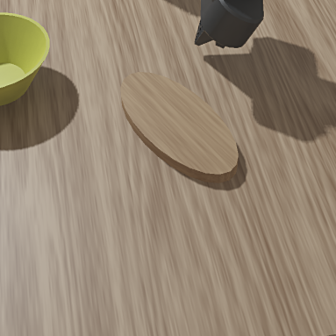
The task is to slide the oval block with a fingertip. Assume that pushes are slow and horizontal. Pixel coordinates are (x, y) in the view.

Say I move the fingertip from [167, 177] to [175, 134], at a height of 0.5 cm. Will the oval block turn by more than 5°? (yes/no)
yes
